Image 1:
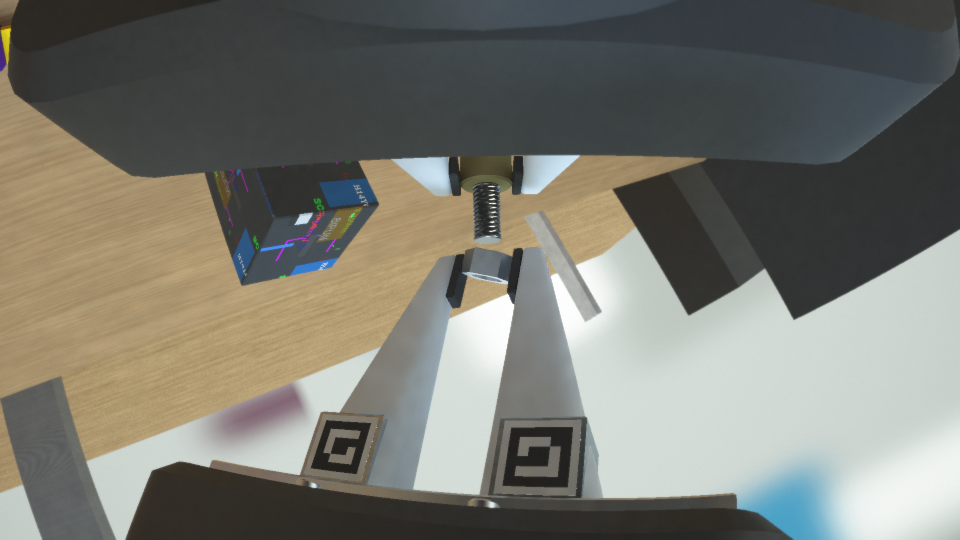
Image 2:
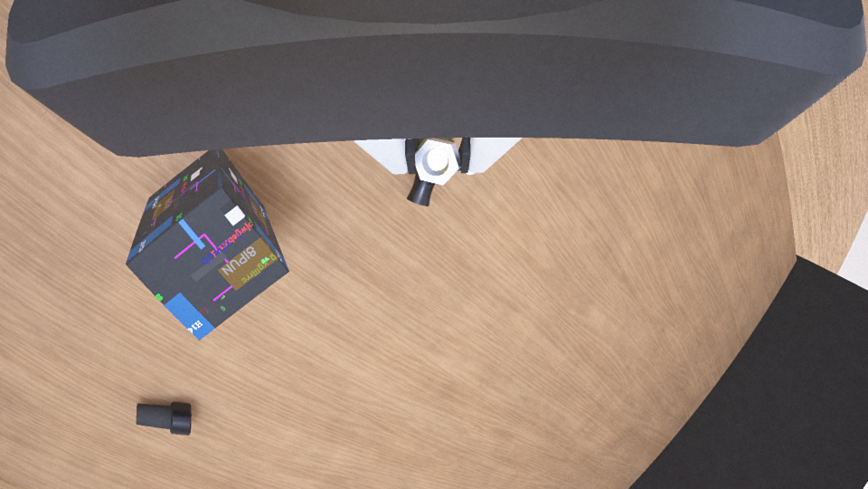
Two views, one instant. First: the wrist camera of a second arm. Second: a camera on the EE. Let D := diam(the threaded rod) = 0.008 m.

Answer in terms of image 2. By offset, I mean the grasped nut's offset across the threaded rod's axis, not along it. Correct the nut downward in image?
Yes
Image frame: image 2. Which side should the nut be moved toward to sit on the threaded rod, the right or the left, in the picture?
left
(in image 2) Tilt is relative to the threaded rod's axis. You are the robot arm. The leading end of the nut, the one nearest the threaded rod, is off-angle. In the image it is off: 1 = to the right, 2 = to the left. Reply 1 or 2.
1
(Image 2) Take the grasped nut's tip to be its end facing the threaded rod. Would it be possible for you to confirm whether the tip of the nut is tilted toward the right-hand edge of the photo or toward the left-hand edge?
It is tilted toward the right-hand edge.
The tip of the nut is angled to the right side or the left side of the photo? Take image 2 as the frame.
It is angled to the right side.
